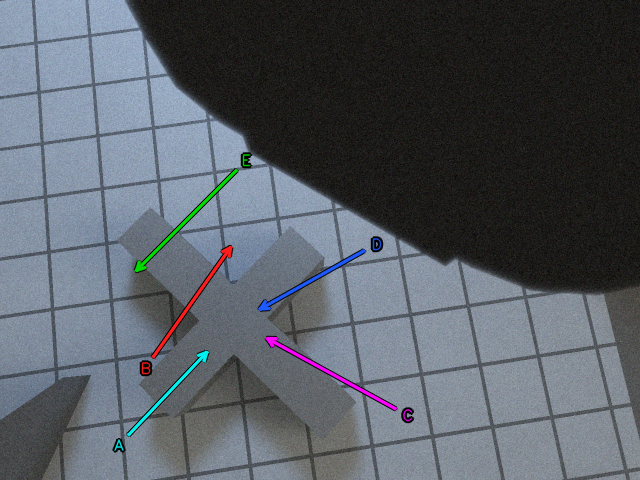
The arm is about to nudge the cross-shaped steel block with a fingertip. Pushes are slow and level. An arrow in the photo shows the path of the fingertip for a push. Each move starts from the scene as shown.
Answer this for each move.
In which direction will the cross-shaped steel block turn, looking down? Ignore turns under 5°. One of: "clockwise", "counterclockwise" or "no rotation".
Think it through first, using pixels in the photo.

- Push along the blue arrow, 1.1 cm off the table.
Center of mass: (237, 320)
Path: (363, 250) to (260, 308)
The line of the push goes through the center of mass.
The fingertip meets that side 60° from head-on, so it slides along it, and the force ends up right of the center of mass.
That turns it counterclockwise.
Answer: counterclockwise

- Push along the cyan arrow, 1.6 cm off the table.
Center of mass: (237, 320)
Path: (128, 434) to (206, 352)
The line of the push goes through the center of mass.
That leaves almost no lever to turn it.
Answer: no rotation
